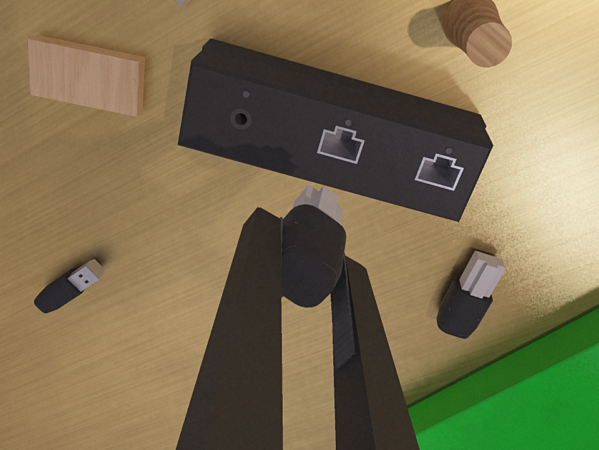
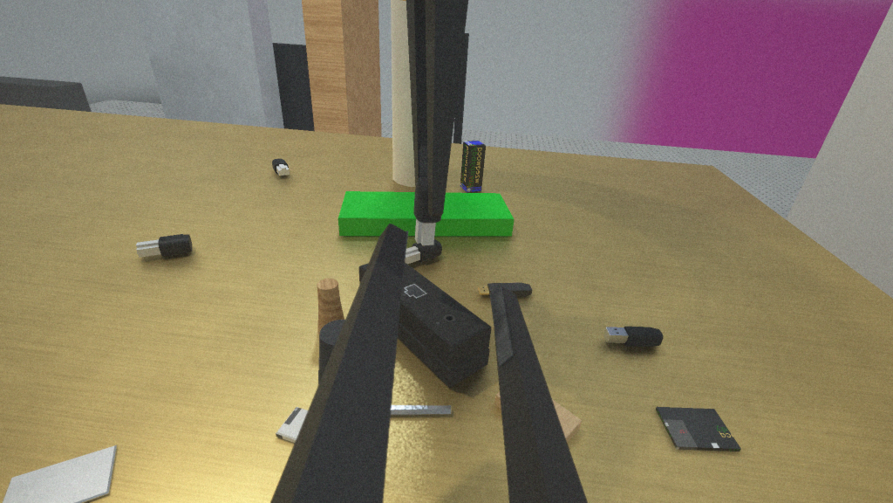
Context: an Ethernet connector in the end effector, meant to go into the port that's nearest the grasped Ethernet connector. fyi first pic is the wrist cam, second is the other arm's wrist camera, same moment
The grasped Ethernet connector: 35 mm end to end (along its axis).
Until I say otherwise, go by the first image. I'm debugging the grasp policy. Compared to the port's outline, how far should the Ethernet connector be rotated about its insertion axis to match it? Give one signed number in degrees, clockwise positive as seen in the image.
-21°
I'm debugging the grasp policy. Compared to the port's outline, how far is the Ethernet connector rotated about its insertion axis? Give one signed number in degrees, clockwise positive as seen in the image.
21°
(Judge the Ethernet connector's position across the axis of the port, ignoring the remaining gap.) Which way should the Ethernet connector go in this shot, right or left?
It should go right.
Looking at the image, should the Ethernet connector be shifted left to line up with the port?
No
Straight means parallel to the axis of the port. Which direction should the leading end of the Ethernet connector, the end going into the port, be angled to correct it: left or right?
left
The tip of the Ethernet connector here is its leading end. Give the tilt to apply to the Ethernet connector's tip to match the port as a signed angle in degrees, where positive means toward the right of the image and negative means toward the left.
-2°
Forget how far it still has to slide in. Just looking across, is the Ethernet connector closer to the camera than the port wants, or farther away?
farther away
